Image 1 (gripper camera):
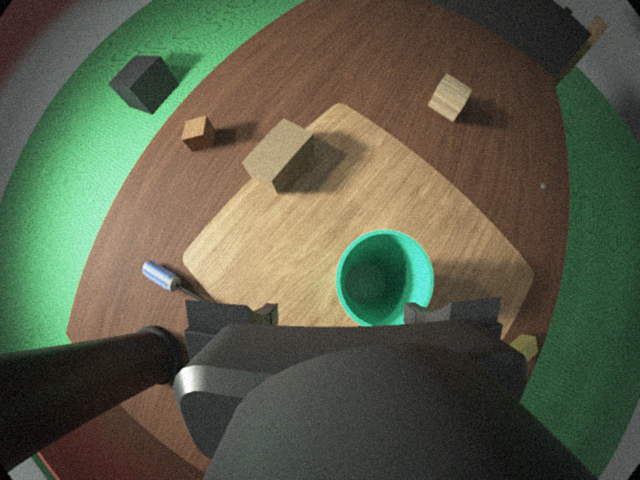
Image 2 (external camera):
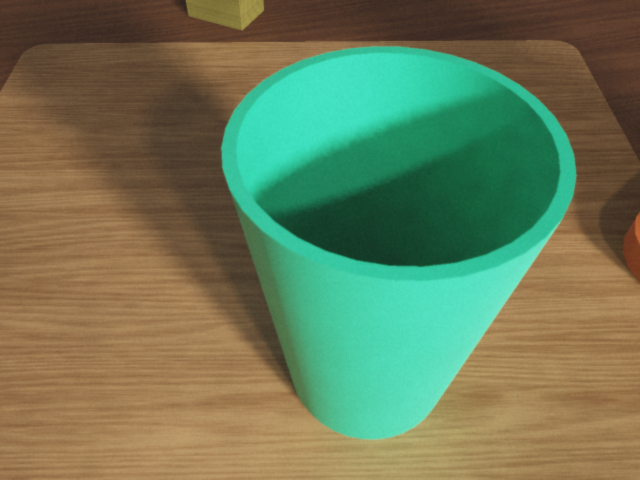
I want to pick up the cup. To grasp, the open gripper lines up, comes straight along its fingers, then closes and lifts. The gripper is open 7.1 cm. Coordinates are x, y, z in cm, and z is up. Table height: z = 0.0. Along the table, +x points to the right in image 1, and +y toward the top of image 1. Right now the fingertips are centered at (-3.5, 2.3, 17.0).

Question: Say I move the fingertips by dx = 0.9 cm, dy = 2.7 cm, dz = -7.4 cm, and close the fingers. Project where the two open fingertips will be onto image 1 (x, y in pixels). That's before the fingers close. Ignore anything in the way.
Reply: (305, 274) and (386, 273)

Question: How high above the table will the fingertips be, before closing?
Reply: 9.6 cm

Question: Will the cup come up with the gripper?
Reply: Yes.
